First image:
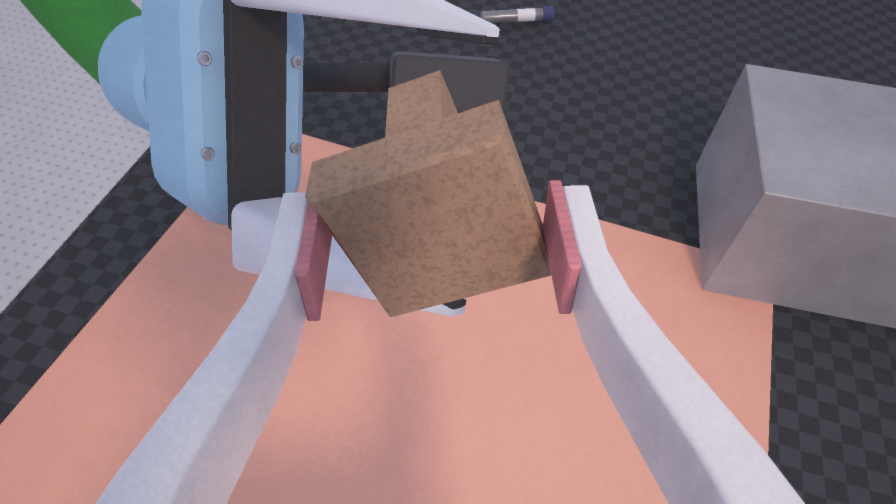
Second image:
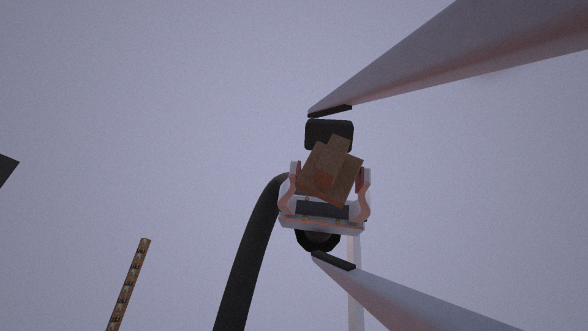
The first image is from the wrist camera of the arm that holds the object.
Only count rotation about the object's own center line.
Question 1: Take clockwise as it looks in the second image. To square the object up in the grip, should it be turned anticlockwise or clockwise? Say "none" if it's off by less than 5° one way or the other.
Anticlockwise
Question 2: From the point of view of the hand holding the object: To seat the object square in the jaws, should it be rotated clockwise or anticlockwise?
Clockwise
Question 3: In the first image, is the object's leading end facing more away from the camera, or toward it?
Away
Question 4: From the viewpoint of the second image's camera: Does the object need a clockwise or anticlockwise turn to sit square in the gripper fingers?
Anticlockwise
